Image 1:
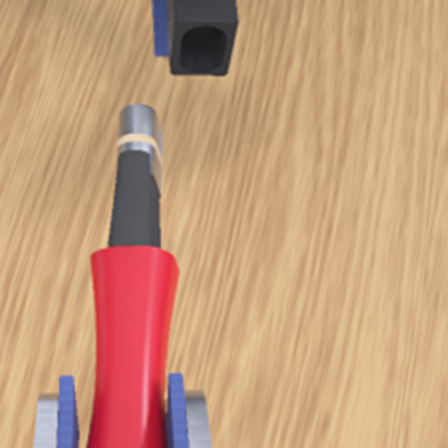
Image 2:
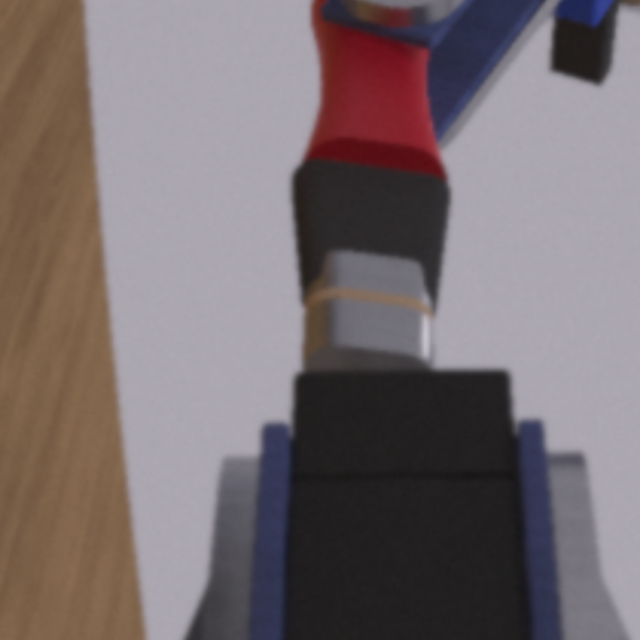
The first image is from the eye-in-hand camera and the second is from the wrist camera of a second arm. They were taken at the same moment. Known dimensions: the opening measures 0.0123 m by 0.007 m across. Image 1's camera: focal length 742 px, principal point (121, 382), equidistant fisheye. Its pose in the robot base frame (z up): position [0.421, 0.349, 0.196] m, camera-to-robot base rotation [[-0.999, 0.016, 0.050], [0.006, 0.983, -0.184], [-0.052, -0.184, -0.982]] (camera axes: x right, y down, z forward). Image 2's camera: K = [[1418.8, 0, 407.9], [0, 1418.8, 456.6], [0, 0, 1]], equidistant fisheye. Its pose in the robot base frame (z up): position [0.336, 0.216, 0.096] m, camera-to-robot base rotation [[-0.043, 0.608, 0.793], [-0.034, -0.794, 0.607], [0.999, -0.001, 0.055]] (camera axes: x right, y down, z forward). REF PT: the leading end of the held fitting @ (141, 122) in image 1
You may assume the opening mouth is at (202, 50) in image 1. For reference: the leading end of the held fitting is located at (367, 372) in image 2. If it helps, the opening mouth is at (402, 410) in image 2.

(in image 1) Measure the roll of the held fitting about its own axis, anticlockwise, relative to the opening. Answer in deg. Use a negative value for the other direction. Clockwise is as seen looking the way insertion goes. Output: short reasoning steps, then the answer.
Across its tip, its midline runs from (124, 123) to (159, 121)
Matched to the opening, that would run from (123, 121) to (159, 123)
So it's rolled about 11° anticlockwise
So: 11
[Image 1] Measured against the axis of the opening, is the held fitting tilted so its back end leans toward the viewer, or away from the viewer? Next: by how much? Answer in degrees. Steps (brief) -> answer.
Tip at (141, 122)
30 mm back along its center line: (133, 312)
If it were straight, that would be at (144, 312)
The difference has a component of 0.6 px toward the viewer
At about 2.23 px/mm, that's 0.6 / 2.23 = 0.3 mm
Its back end leans asin(0.3 / 30) = 1° that way, so its tip points away from the viewer
So: 1 deg toward
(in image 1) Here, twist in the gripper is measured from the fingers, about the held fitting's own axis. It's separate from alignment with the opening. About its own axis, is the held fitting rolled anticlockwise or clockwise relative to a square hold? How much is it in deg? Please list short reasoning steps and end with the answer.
Across its tip, its midline runs from (124, 123) to (159, 121)
Square in the fingers, that would run from (123, 121) to (159, 123)
So it's rolled about 11° anticlockwise
So: 11 deg anticlockwise
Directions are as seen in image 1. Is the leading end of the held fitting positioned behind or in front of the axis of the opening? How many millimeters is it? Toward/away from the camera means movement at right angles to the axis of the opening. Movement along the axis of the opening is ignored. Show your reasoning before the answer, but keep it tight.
Image 1: tip at (141, 122), opening at (202, 50)
Image 2: tip at (367, 372), opening at (402, 410)
Let g be the gap along the axis, d the offset away from image 1's camera, and s the offset to the right in image 1
s ≈ -9.8 mm
In image 1 it looks 10.4 mm out along the axis: 0.8 g + 0.61 d + 0.03 s = 10.4
In image 2 it looks -2.8 mm across the axis (right is positive): -1.0 d + 0.08 s = -2.8
Solving: g = 11.8 mm, d = 2.0 mm
So: 2.0 mm behind
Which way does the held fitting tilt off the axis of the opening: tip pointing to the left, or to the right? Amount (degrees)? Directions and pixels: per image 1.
3 deg right
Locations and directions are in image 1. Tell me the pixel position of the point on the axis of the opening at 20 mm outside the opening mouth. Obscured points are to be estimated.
(210, 160)
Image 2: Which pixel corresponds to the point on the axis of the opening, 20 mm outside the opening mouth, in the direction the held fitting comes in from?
(400, 216)
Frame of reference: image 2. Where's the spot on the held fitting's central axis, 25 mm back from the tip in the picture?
(371, 179)
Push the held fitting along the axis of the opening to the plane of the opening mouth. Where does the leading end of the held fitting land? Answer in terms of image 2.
(366, 491)
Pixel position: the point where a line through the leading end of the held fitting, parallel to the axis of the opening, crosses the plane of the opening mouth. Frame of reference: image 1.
(140, 59)
